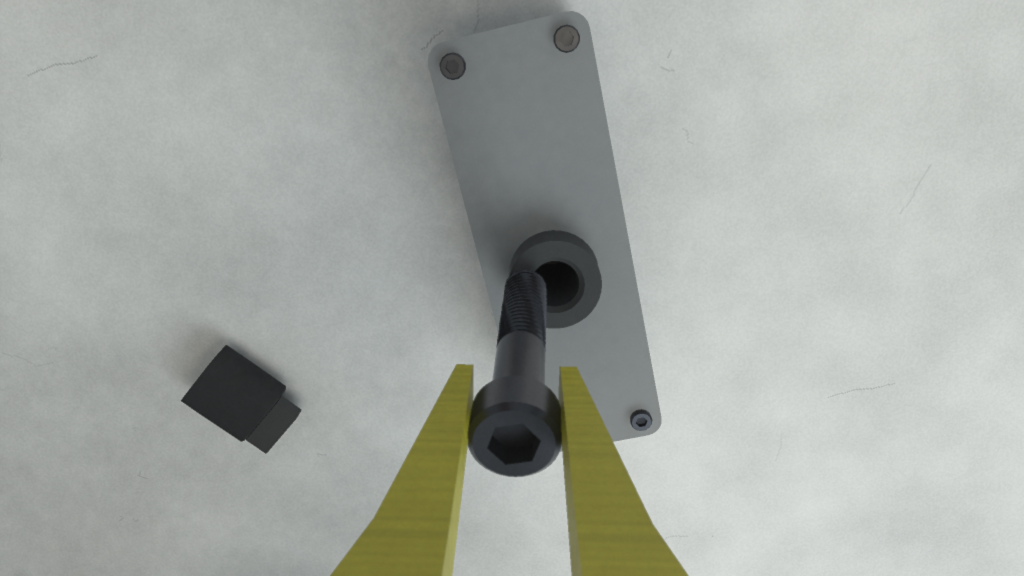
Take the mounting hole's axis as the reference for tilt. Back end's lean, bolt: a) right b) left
b

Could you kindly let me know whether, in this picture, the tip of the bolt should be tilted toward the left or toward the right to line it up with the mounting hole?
The tip should be tilted toward the left.

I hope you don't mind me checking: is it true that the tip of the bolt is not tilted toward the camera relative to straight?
No

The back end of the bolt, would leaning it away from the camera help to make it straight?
No

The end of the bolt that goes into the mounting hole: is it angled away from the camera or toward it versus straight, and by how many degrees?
Toward the camera, 6°

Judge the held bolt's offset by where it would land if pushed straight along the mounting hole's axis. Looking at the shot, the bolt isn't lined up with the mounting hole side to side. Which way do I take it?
Right
